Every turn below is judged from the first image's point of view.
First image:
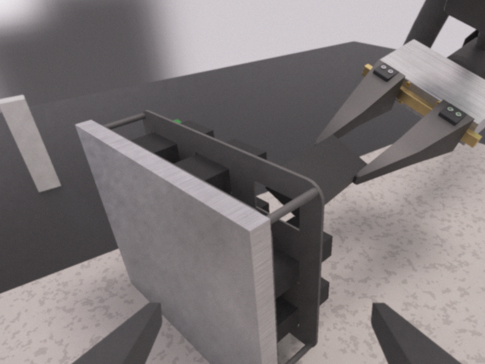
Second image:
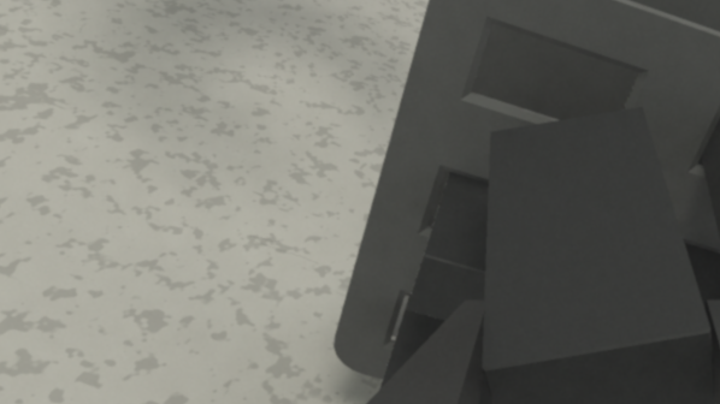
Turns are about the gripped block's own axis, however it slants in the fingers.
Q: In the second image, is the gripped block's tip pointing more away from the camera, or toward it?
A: away
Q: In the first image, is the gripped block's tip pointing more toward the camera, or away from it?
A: toward
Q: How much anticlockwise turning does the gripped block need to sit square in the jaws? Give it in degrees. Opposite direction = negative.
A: 8
